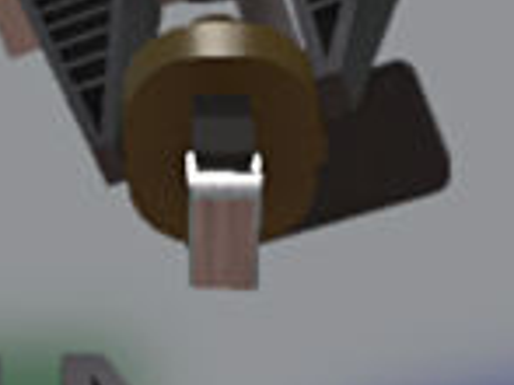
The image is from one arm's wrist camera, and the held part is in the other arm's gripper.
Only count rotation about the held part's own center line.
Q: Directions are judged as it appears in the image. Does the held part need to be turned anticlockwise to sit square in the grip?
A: yes
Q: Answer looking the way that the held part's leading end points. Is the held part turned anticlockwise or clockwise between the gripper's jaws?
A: anticlockwise
